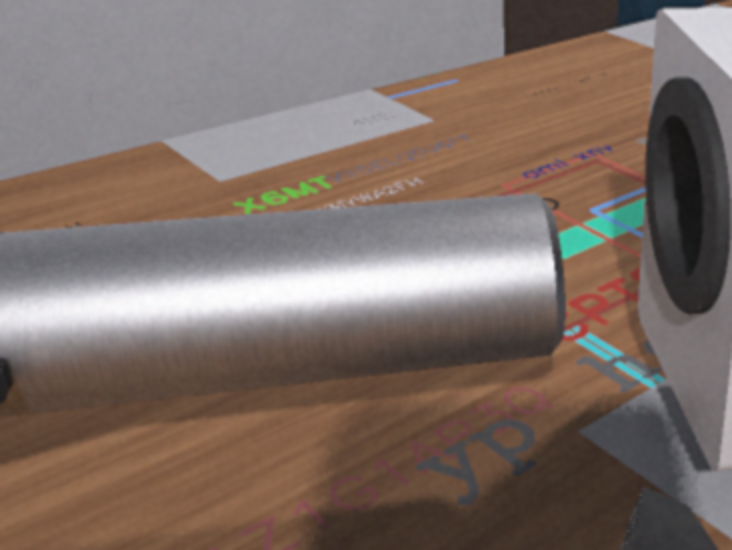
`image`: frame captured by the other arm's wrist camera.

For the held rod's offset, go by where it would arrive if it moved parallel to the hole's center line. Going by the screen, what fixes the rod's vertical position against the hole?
Bring it higher
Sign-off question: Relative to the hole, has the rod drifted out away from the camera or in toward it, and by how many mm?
Out away from the camera, 6.4 mm
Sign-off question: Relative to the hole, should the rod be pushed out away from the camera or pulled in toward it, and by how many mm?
In toward the camera, 6.4 mm
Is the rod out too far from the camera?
Yes
